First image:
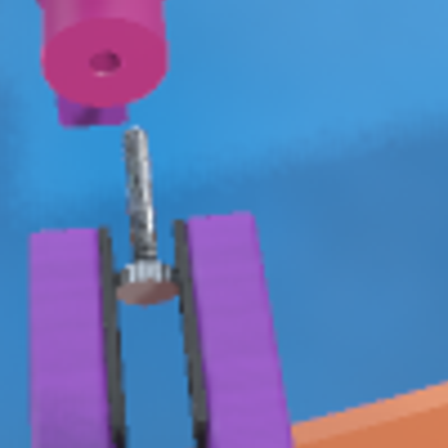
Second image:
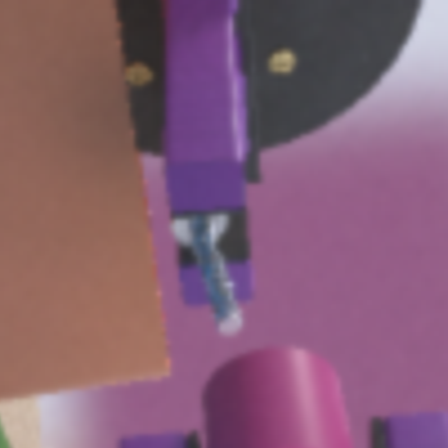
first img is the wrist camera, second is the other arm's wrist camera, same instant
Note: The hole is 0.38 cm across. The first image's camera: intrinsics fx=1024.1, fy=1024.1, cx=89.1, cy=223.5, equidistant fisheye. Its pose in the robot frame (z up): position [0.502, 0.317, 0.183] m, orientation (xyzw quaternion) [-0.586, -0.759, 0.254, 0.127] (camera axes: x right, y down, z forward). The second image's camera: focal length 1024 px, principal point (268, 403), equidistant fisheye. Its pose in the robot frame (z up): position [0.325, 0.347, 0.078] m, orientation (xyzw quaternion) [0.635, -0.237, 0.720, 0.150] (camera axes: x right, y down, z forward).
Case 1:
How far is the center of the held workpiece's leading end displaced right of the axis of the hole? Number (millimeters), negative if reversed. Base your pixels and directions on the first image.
3
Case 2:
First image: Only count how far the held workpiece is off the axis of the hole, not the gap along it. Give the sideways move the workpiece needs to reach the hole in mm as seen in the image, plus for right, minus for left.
-3 mm
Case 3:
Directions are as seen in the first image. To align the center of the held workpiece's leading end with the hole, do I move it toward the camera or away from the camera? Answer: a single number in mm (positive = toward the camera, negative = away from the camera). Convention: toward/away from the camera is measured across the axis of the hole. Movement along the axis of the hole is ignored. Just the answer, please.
4
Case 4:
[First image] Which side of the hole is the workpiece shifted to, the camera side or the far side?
The far side, 4 mm.
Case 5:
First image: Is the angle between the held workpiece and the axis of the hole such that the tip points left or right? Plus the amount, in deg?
1° left
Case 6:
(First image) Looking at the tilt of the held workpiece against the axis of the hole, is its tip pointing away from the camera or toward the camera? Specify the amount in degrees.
7° toward
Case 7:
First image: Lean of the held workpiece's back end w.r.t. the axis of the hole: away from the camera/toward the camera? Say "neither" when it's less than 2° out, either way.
Away
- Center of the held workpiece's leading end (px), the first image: (134, 134)
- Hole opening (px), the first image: (105, 64)
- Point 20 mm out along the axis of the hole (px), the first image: (111, 193)
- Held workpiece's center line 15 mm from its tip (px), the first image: (143, 245)
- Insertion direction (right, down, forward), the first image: [-0.02, -0.81, 0.58]
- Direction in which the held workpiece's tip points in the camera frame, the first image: [-0.04, -0.88, 0.48]
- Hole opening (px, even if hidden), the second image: (270, 394)
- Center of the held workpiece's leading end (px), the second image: (229, 326)
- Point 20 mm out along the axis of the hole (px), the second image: (252, 275)
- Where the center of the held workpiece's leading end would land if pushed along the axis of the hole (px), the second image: (236, 381)
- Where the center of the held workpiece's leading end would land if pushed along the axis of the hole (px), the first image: (131, 82)
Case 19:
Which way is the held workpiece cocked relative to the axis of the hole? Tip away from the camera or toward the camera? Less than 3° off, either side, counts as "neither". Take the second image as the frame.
neither
